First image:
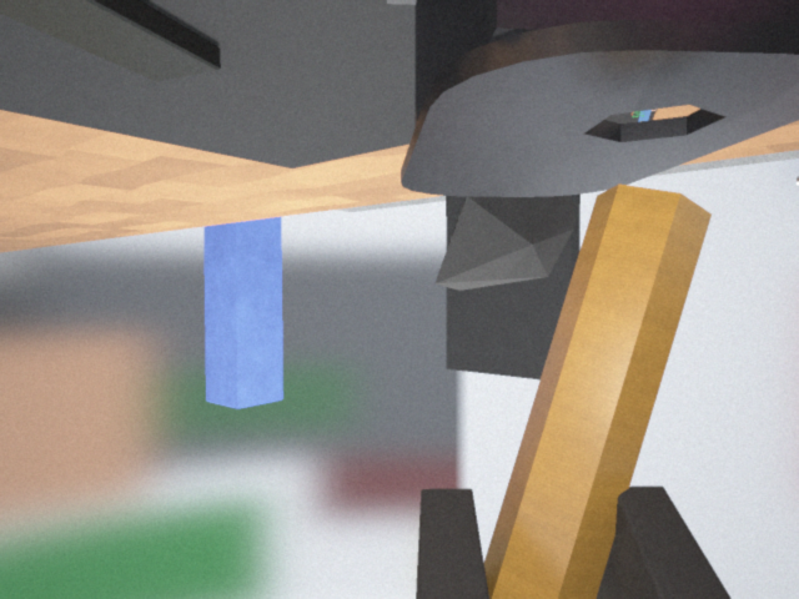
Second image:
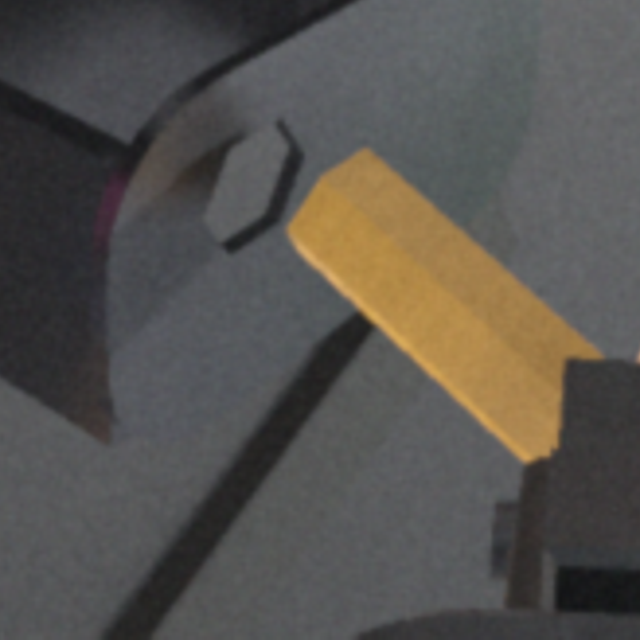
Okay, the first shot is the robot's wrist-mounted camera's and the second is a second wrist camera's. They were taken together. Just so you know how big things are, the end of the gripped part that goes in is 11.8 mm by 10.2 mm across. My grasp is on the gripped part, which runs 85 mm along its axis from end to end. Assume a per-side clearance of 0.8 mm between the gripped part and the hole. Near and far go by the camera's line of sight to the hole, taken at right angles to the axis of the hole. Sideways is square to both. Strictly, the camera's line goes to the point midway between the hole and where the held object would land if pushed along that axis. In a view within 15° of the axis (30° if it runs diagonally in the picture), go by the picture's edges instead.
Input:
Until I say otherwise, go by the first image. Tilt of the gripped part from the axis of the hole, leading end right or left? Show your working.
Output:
Leading end at (651,204)
30 mm back along its center line: (571,468)
If it were straight, that would be at (649,477)
The difference has a component of 75.9 px left
At about 9.87 px/mm, that's 75.9 / 9.87 = 7.7 mm
Its tail end leans asin(7.7 / 30) = 15° that way, so its leading end points right
So: Right
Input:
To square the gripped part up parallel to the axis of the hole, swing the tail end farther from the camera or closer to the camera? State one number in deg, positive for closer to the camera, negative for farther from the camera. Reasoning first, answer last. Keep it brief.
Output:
If it were straight, the gripped part would be seen about 83° from end-on
It's seen about 73° from end-on
Its tail end leans 83 - 73 = 10° closer to the camera, so its leading end points farther from the camera
So: -10
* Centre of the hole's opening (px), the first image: (651,125)
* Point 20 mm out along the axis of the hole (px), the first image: (649,315)
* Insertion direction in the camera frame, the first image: [0.00, -1.00, -0.03]
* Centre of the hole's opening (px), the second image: (256,186)
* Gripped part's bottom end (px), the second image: (332,199)
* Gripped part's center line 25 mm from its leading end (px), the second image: (527,376)
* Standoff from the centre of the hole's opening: 8.0 mm
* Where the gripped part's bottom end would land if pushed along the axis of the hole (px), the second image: (269,168)
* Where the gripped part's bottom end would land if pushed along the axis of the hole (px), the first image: (652,130)
